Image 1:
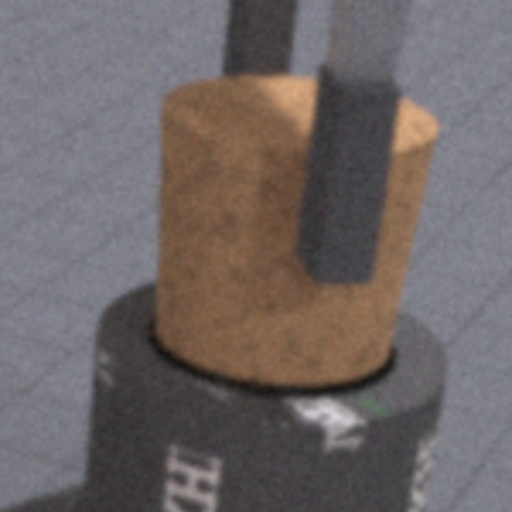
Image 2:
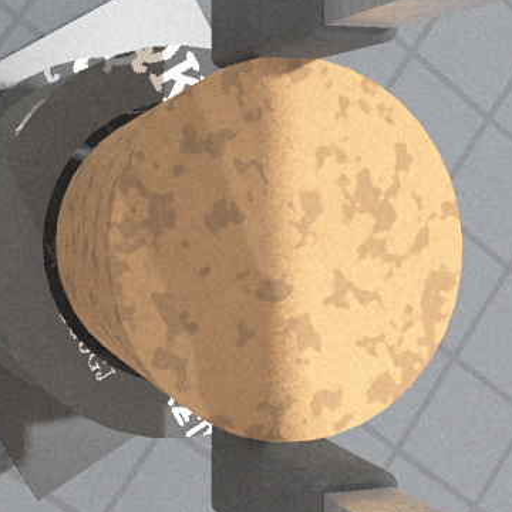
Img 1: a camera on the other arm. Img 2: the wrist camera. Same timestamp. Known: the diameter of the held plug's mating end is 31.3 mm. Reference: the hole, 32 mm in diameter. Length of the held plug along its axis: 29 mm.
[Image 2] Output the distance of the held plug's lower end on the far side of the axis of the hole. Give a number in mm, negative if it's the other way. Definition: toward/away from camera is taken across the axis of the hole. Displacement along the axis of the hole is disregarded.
0.0

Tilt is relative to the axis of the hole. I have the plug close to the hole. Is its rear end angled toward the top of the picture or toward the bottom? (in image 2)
Top

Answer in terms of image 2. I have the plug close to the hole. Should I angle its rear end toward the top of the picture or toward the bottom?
Bottom

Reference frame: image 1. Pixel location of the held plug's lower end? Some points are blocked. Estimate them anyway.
[271, 336]

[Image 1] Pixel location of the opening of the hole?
[271, 341]

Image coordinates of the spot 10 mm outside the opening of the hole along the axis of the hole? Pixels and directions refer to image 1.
[280, 269]

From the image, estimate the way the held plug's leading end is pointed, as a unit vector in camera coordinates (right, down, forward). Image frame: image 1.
[-0.05, 0.90, 0.43]

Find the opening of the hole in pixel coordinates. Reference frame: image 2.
[181, 241]

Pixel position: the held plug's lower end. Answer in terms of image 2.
[183, 241]

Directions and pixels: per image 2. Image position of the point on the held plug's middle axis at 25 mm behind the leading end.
[274, 246]

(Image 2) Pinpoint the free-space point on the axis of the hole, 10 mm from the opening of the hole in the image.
[212, 247]

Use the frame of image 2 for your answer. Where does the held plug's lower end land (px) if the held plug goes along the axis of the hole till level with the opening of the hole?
[181, 241]

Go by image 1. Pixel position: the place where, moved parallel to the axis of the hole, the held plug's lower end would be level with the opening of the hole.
[271, 341]
